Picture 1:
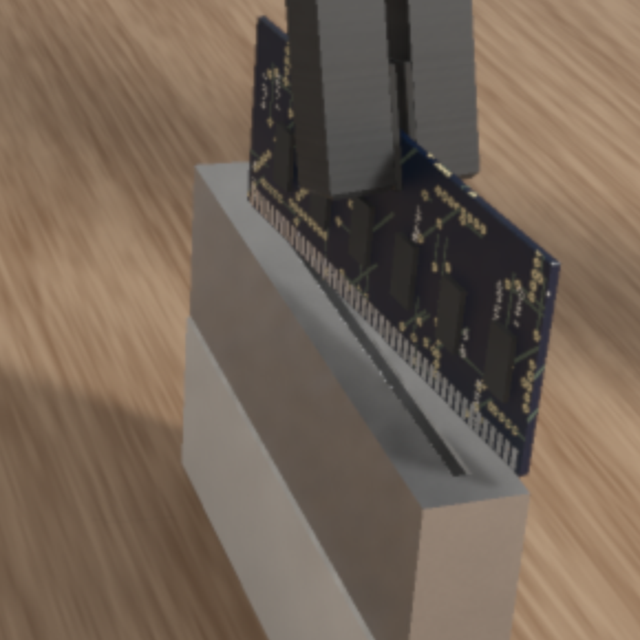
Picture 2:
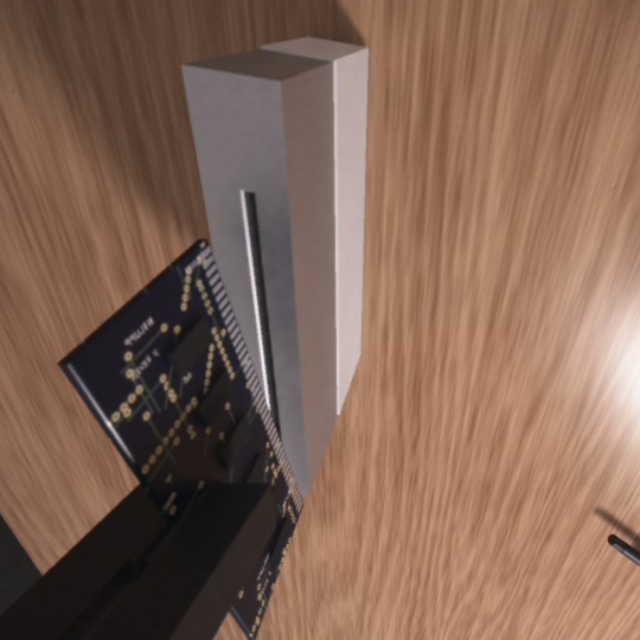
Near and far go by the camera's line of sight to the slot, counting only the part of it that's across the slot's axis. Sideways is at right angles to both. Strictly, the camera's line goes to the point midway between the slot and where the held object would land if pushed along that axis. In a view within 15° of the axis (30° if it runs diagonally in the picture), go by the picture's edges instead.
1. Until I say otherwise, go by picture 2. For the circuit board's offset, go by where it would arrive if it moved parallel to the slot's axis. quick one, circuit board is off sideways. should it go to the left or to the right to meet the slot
to the left

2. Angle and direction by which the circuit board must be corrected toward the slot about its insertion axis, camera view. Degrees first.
8° clockwise

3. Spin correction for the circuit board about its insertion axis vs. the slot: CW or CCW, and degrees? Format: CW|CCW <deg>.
CW 8

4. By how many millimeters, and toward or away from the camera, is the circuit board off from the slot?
6.9 mm away from the camera.

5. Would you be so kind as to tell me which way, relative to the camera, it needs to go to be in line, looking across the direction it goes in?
Toward the camera

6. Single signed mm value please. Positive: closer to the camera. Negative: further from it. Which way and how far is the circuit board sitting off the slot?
-6.9

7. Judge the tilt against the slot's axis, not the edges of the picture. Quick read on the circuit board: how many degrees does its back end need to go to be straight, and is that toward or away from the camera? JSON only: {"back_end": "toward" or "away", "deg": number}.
{"back_end": "toward", "deg": 2}

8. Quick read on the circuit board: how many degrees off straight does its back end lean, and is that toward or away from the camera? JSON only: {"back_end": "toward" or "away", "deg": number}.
{"back_end": "away", "deg": 2}
